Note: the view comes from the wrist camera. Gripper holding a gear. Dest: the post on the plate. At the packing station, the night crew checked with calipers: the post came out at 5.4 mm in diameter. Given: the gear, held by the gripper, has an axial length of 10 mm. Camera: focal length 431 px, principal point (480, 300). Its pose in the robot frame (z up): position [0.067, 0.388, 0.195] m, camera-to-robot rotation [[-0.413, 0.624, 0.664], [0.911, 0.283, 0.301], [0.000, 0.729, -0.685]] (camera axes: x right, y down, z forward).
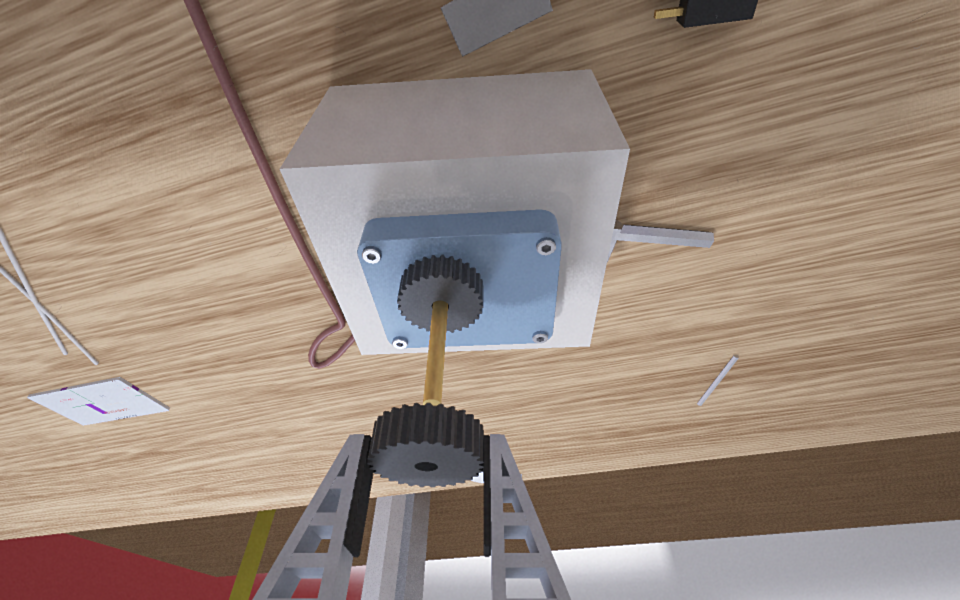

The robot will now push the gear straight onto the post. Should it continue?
Yes. It's lined up and straight, so guide it straight on.

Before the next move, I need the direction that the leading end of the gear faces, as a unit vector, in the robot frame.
[-0.01, 0.00, -1.00]

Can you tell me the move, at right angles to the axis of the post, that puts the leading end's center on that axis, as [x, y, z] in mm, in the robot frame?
[0.2, 0.2, 0.0]
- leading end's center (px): (429, 430)
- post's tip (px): (432, 404)
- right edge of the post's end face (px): (441, 404)
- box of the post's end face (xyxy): [422, 399, 441, 408]
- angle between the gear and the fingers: 0°
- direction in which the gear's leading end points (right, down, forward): [0.00, -0.73, 0.68]
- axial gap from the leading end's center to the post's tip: 8.2 mm
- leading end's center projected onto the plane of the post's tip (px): (431, 403)
